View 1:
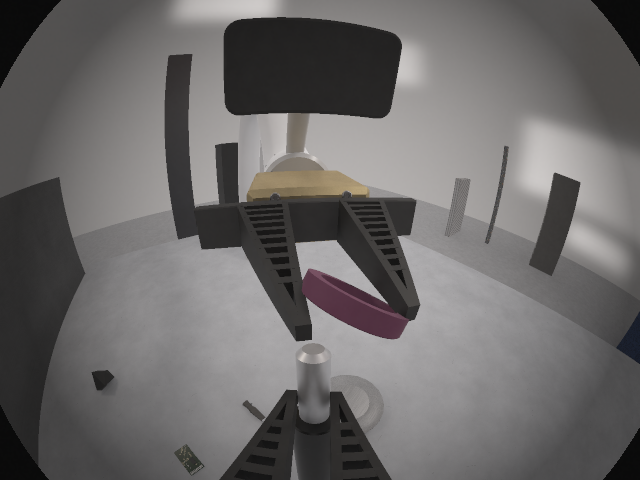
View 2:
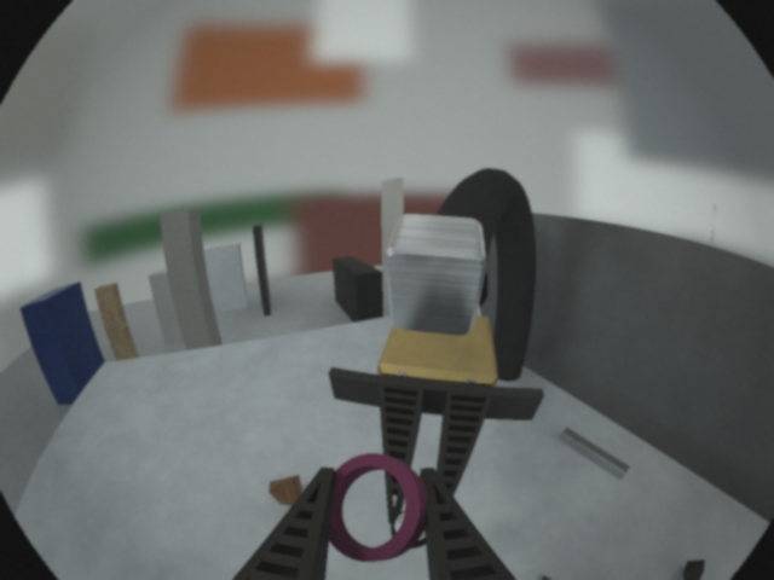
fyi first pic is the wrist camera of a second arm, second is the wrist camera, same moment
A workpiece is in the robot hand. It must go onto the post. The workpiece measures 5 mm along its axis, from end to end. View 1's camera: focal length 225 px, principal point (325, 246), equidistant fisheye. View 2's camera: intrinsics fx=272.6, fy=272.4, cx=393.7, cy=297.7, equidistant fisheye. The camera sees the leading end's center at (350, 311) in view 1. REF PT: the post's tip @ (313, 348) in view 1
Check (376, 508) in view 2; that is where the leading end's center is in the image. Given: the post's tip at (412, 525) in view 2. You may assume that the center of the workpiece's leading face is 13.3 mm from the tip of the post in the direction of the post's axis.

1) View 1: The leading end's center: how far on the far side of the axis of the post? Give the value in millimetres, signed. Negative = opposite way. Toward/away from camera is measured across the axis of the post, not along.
-2.0

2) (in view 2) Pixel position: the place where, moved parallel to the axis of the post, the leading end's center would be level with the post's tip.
(381, 513)

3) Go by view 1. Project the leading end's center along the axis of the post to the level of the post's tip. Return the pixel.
(347, 352)

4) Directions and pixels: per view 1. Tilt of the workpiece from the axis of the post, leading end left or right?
Left

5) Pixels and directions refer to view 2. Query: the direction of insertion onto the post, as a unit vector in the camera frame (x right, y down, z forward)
[0.06, 0.77, 0.63]

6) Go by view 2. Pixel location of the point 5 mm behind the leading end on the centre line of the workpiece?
(365, 506)

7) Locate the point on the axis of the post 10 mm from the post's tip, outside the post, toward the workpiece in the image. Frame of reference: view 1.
(313, 318)

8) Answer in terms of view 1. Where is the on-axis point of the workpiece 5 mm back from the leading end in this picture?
(358, 294)

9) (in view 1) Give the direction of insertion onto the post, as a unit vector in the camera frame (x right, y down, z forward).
[-0.01, 1.00, 0.09]

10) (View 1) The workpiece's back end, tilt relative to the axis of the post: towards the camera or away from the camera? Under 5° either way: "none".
Away

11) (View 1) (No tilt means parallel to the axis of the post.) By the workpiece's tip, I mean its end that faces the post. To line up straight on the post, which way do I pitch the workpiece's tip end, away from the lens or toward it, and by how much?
Away from the lens, 7°

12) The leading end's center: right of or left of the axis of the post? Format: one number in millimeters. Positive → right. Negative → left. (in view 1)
+10.1

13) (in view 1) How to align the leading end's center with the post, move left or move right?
Left
